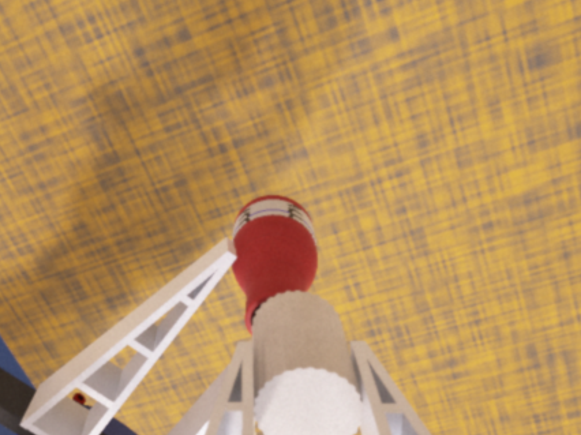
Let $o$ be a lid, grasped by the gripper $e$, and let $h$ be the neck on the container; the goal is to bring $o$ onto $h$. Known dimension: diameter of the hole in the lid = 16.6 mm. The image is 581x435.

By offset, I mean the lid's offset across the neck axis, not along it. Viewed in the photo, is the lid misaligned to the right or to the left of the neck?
Right
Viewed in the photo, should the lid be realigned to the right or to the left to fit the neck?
Left
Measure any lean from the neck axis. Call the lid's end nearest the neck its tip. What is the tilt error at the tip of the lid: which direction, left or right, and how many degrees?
Left, 2°
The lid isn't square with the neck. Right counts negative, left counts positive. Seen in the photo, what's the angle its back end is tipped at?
-2°
